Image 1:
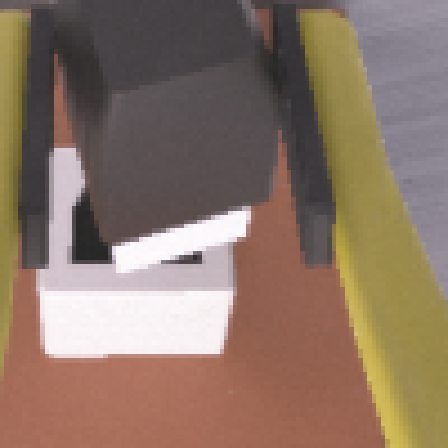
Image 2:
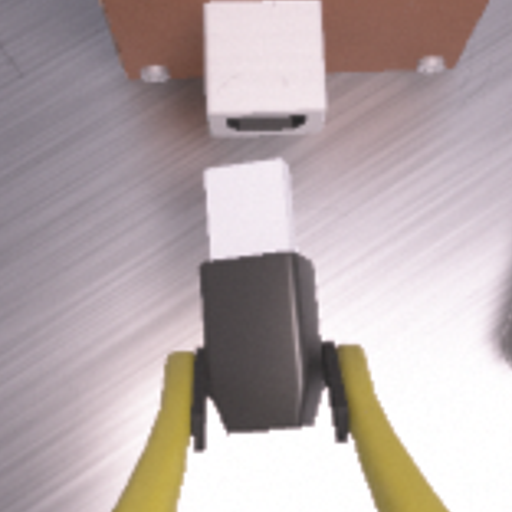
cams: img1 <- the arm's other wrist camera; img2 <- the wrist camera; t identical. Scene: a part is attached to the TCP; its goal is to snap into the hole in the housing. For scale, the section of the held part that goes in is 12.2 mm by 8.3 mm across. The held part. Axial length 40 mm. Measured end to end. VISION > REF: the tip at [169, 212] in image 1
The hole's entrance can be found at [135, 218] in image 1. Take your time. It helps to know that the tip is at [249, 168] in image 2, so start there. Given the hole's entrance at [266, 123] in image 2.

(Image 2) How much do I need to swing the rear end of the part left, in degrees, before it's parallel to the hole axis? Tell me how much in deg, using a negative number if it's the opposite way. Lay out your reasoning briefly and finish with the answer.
Tip at [249, 168]
30 mm back along its center line: [265, 363]
If it were straight, that would be at [256, 364]
The difference has a component of 9.0 px right
At about 6.7 px/mm, that's 9.0 / 6.7 = 1.3 mm
Its rear end leans asin(1.3 / 30) = 2° that way, so its tip points left
=> 2
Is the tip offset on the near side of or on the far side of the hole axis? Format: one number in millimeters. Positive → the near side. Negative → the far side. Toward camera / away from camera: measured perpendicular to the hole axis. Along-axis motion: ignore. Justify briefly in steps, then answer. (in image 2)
Image 2: tip at [249, 168], hole at [266, 123]
Image 1: tip at [169, 212], hole at [135, 218]
Let g be the gap along the axis, d the offset away from image 2's camera, and s the offset to the right in image 2
s ≈ -2.9 mm
In image 2 it looks 6.9 mm out along the axis: 0.96 g + 0.27 d = 6.9
In image 1 it looks 0.8 mm out along the axis: 0.34 g + 0.94 d - 0.08 s = 0.8
Solving: g = 7.8 mm, d = -2.2 mm
=> 2.2
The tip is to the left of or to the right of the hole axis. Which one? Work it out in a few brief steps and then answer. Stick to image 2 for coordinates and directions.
Tip at [249, 168], hole at [266, 123]
Gap along the axis ≈ 7.8 mm
Pushed straight in, it lands at [247, 120]
Its miss has a component of 18.3 px left
Scale that way ≈ 6.3 px/mm
Offset = 18.3 / 6.3 = 2.9 mm
=> Left
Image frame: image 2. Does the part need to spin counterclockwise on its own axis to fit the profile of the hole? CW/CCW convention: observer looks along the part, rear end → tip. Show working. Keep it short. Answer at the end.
Across its tip, its midline runs from [212, 173] to [287, 163]
Matched to the hole, that would run from [210, 171] to [288, 165]
So it's rolled about 15° counterclockwise
=> No
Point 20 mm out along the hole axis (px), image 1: [140, 135]
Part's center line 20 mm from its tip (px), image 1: [166, 123]
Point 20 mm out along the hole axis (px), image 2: [271, 247]
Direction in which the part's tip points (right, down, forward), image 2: [-0.09, -0.96, 0.27]
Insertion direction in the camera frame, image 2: [-0.05, -0.96, 0.27]
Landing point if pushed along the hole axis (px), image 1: [166, 241]
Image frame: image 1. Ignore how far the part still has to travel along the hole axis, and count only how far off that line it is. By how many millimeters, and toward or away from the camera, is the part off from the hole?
1.9 mm toward the camera.
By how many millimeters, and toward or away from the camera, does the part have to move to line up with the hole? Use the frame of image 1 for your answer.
1.9 mm away from the camera.
